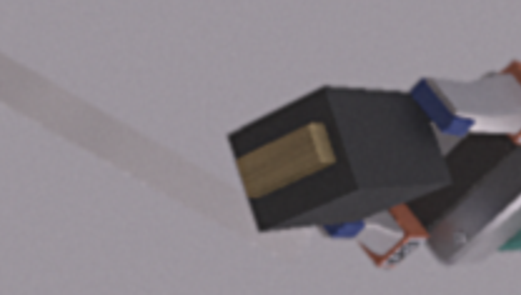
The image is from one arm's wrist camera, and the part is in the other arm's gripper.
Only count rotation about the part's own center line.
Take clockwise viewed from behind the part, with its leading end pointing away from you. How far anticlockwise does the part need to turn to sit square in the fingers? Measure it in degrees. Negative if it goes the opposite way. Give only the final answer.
-21
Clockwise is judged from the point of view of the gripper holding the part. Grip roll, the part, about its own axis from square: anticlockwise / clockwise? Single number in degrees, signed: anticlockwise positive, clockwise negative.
21
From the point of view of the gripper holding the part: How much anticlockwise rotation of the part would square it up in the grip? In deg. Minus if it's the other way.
-21
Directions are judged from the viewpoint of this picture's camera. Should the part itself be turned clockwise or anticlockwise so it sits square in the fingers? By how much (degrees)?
anticlockwise, 21 degrees
